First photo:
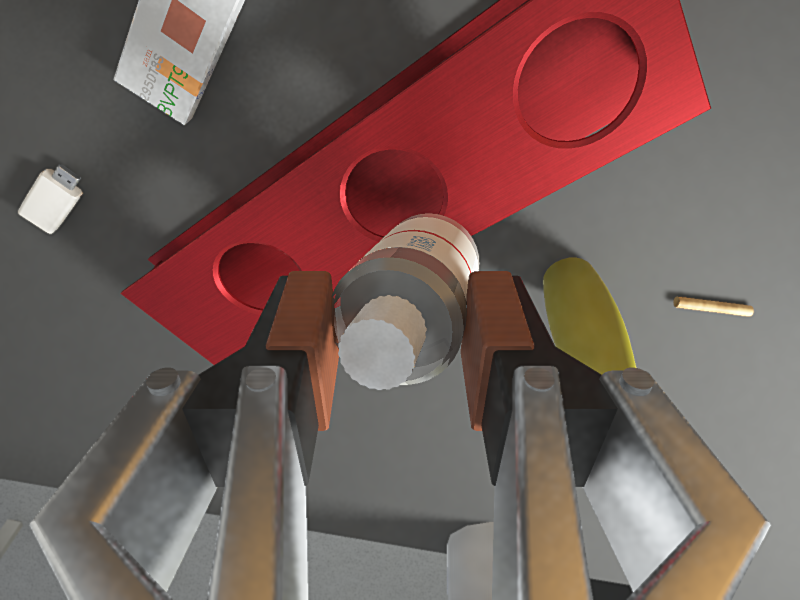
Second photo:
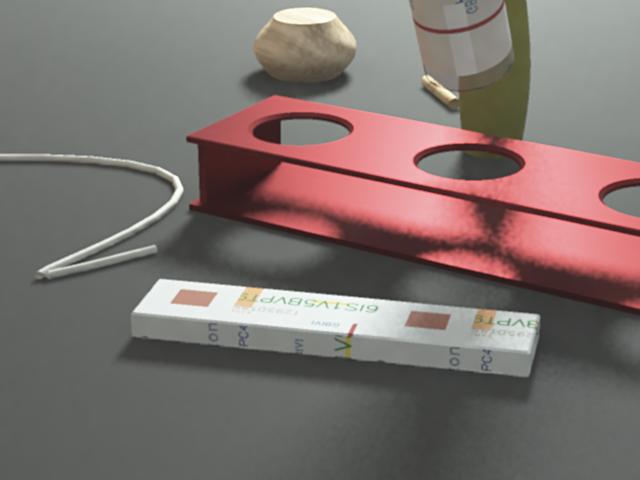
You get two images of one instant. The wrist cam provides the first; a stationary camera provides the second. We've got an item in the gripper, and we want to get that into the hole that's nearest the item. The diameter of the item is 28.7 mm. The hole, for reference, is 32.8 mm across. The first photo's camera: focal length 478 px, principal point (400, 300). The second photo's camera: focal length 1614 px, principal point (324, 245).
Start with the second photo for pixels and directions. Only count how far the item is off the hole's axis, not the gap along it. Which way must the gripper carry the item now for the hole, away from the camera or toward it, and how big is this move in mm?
Toward the camera, 14.1 mm.

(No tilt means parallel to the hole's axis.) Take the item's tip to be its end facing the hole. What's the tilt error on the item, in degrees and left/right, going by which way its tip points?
10.7° right

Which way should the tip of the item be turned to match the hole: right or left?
Left

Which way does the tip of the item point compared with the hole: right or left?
Right

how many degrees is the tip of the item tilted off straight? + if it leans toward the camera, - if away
-17.4°

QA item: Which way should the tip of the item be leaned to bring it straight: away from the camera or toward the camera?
The tip should be leaned 17.4° toward the camera.

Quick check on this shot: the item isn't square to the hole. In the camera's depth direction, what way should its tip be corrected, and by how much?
Toward the camera, 17.4°
